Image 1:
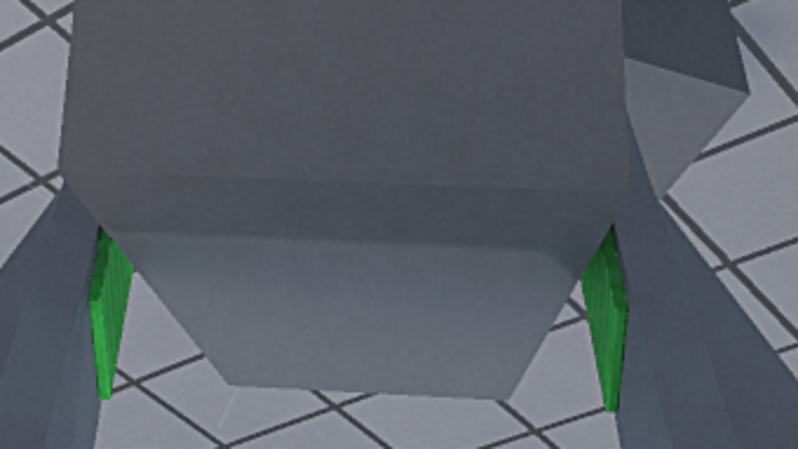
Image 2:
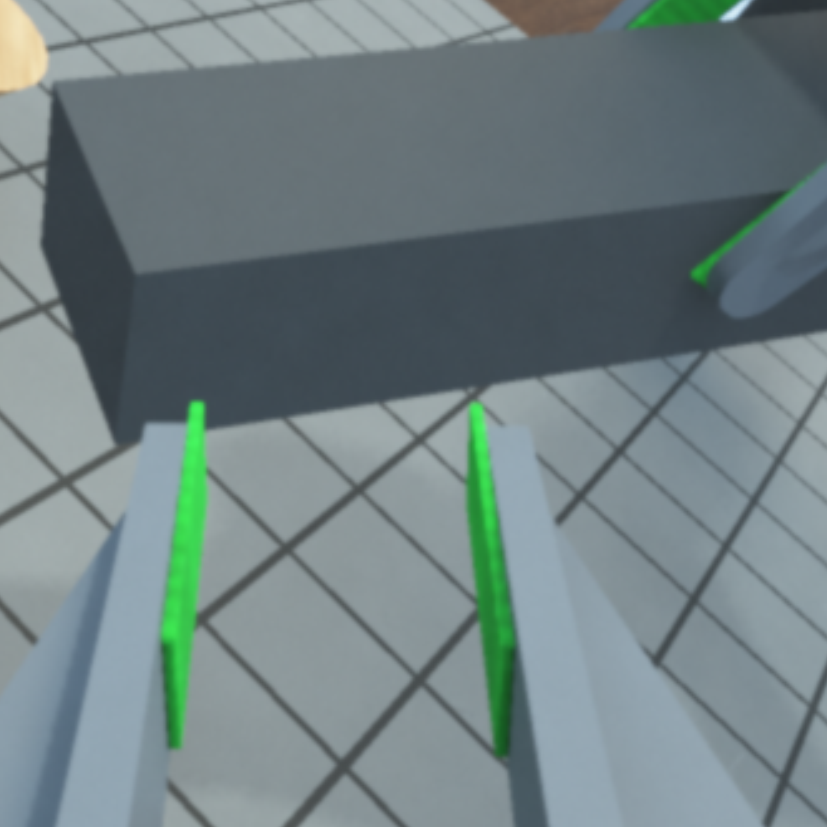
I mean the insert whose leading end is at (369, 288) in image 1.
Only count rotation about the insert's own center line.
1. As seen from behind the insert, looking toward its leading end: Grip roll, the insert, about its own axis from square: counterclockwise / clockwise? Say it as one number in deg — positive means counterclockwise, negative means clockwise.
-2
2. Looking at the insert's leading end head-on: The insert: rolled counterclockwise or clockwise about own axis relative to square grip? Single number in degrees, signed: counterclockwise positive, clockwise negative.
2
